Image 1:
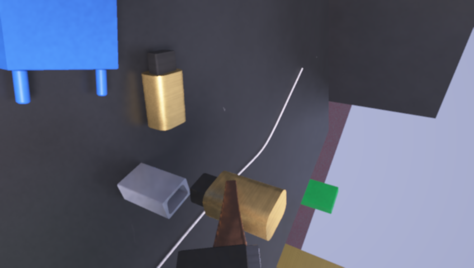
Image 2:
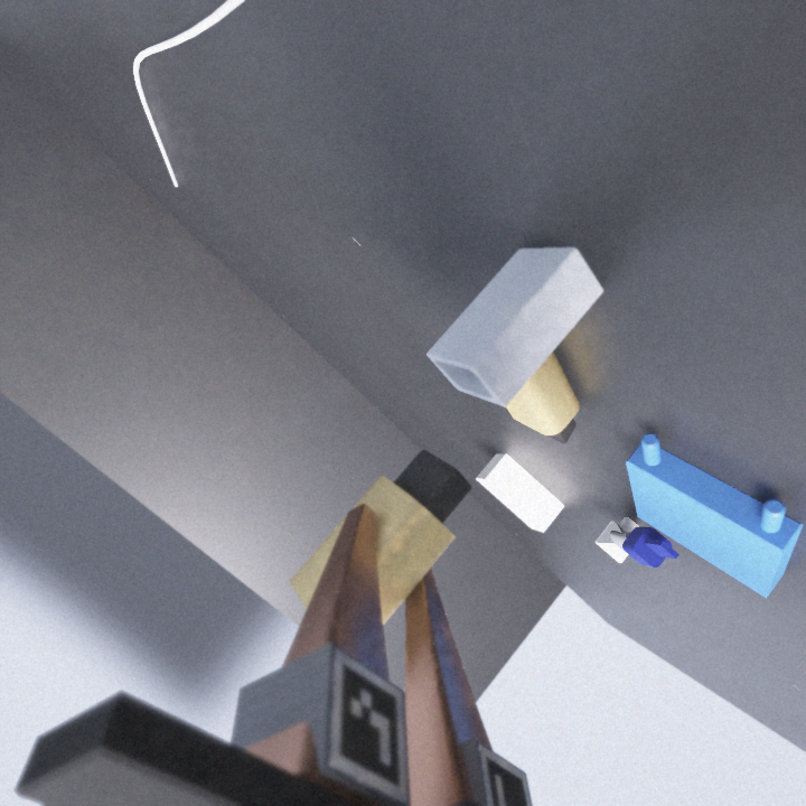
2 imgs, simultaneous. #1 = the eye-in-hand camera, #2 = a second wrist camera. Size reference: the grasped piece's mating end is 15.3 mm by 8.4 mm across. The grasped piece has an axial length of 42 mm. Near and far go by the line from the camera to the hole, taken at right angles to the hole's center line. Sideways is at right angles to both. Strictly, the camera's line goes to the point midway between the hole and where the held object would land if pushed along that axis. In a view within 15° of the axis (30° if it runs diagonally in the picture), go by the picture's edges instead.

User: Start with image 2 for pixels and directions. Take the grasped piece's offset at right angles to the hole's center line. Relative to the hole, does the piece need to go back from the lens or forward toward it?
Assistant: Forward toward the lens, 9.7 mm.

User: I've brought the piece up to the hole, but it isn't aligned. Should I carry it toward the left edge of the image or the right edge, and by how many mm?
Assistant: The left edge, 10.1 mm

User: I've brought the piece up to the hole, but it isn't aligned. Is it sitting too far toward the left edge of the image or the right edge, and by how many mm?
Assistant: The right edge, 10.1 mm

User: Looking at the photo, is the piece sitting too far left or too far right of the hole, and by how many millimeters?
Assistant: Too far right, 10.1 mm
